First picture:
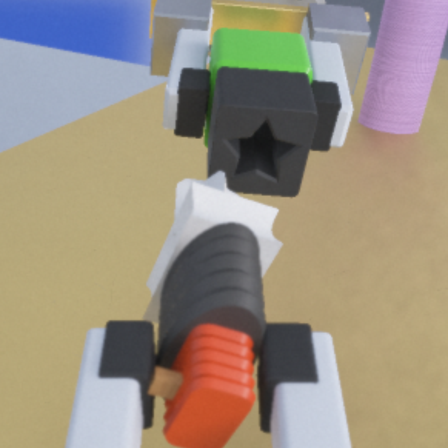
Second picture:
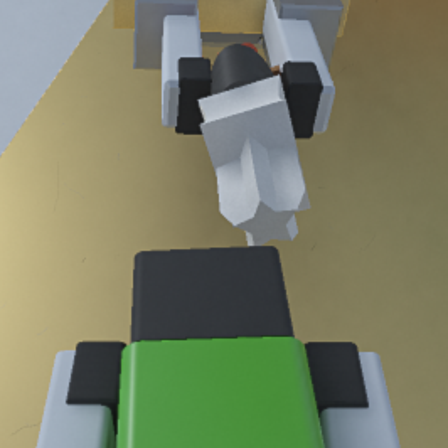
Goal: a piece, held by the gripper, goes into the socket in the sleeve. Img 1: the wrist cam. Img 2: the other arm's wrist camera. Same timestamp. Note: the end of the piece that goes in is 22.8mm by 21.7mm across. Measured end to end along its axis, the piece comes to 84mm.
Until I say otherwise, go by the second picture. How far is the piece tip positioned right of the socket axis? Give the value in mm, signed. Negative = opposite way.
17.3
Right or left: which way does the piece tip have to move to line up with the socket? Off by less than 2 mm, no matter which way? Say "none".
left
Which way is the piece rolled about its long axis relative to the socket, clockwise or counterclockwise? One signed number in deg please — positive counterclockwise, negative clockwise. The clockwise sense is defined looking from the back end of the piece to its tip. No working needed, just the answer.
-15
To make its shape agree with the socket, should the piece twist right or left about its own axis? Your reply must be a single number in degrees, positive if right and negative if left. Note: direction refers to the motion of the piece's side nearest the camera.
15
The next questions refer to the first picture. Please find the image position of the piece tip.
[208, 193]
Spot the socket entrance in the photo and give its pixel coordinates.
[259, 153]
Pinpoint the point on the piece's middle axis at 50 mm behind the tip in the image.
[208, 308]
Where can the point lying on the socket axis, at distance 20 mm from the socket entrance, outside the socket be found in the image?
[263, 188]
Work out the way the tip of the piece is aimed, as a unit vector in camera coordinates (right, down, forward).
[0.08, -0.67, 0.74]
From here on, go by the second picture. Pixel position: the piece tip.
[267, 225]
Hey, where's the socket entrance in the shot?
[206, 302]
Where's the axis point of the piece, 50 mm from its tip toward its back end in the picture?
[250, 127]
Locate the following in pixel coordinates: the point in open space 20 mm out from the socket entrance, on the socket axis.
[202, 249]
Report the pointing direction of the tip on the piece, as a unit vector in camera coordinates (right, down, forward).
[-0.03, 0.70, -0.72]
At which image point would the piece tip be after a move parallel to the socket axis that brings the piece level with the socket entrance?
[279, 295]
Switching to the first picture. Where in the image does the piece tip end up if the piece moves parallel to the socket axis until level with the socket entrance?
[209, 146]
